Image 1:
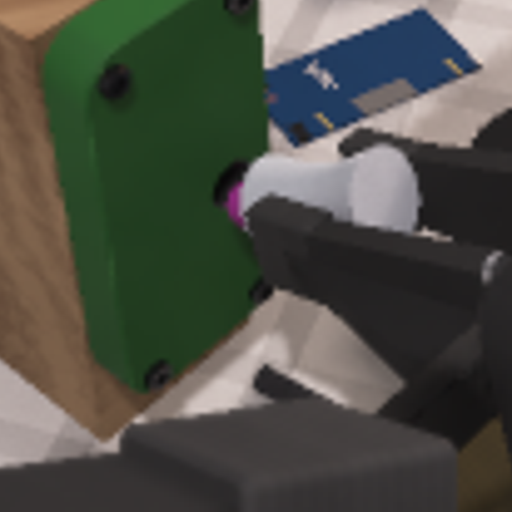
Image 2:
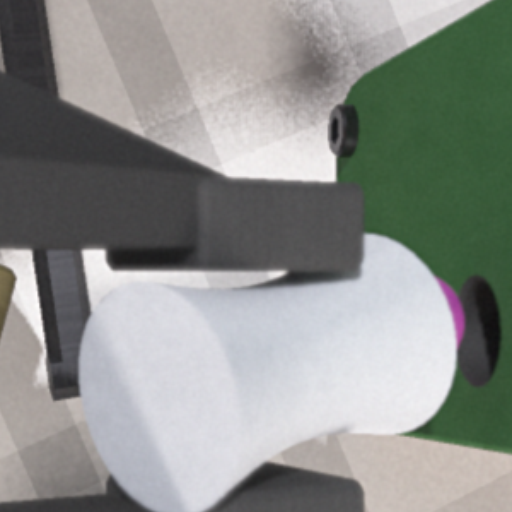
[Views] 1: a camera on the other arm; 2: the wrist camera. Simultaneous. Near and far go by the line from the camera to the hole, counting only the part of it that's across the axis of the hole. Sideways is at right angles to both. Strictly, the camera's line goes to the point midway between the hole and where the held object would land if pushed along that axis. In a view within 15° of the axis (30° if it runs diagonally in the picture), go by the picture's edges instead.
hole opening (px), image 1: (232, 183)
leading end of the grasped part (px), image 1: (241, 205)
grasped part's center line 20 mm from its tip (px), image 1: (331, 200)
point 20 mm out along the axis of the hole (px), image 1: (321, 241)
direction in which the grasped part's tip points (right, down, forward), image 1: [-0.72, 0.11, 0.68]
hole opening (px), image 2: (476, 331)
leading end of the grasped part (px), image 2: (430, 317)
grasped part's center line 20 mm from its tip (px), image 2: (267, 366)
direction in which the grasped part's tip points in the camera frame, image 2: [0.70, -0.16, 0.69]
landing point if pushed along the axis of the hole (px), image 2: (466, 316)
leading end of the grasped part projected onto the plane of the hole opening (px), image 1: (227, 195)
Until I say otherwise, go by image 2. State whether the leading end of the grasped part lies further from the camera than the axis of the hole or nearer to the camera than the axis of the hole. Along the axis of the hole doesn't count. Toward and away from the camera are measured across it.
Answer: further
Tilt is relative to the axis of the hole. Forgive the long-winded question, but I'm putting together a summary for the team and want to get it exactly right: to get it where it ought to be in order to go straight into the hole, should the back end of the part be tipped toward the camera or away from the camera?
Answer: Away
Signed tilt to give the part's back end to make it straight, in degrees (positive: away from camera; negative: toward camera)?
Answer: +30°
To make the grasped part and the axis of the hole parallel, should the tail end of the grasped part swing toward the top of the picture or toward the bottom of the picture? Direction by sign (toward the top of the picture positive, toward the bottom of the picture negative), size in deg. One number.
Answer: 10
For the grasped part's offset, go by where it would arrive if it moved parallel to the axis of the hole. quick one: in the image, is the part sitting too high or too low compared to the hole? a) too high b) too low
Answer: a
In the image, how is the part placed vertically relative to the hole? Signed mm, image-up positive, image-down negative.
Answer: +1.2 mm
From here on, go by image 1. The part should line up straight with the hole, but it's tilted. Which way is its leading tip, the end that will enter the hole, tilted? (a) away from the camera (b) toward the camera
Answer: a
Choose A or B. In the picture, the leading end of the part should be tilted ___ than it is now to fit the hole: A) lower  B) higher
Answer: B
